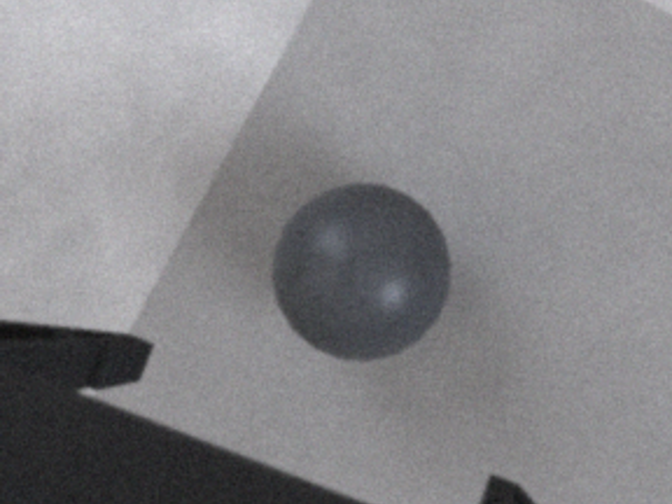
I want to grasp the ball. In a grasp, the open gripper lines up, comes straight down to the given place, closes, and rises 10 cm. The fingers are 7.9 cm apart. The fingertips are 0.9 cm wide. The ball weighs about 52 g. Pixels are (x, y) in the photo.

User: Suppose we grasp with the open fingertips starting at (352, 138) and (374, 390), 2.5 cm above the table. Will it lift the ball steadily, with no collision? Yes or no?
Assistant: Yes
